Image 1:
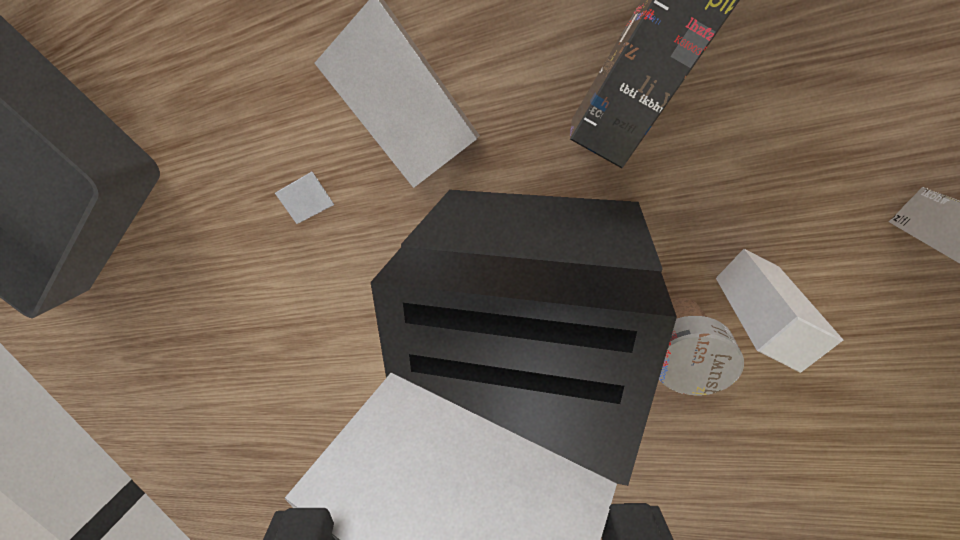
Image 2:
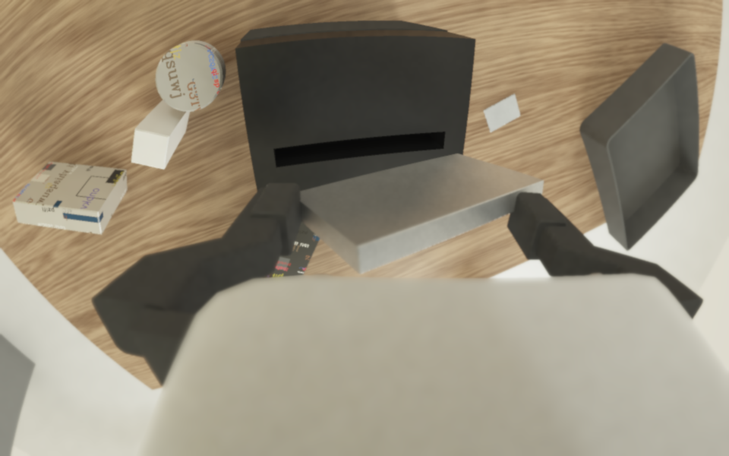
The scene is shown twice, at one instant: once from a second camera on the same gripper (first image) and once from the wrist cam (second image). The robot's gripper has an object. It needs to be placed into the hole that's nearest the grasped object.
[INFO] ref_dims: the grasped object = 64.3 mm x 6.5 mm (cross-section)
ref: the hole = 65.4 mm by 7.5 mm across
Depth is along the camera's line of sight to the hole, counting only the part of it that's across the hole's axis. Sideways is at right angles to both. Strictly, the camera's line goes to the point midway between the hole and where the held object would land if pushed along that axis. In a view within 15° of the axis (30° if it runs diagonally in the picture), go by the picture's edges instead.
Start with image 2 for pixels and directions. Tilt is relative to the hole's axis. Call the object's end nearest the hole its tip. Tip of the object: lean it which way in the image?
Right

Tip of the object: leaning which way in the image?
Left

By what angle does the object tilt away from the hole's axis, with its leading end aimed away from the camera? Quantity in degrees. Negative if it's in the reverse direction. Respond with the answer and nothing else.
2

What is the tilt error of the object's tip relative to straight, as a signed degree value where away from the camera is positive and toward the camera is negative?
+2°

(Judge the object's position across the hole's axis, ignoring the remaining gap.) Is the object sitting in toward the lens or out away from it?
out

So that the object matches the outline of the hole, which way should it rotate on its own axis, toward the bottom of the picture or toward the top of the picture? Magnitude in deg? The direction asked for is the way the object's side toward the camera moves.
1 degree down
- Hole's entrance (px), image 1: [510, 378]
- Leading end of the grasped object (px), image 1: [490, 427]
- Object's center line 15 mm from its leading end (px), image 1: [460, 480]
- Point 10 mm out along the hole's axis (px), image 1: [505, 403]
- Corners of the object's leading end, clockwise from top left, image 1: [391, 372], [617, 482], [612, 494], [395, 385]
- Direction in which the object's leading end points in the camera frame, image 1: [0.49, -0.58, 0.65]
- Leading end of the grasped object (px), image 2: [386, 179]
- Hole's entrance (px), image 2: [363, 147]
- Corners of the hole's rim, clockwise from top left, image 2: [273, 148], [445, 131], [443, 148], [276, 167]
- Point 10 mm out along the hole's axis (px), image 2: [370, 158]
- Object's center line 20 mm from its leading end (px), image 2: [425, 196]
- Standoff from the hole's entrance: 20.9 mm
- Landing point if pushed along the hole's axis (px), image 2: [369, 152]
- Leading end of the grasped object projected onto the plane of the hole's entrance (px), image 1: [503, 370]

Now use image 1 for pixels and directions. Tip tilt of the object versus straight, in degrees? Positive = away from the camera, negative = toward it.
-14°

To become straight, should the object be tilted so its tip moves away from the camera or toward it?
It should be tilted so its tip moves away from the camera.

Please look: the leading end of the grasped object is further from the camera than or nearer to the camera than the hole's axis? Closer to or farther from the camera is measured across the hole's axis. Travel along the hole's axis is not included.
Nearer

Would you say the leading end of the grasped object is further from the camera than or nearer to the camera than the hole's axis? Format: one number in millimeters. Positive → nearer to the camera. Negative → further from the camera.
2.2
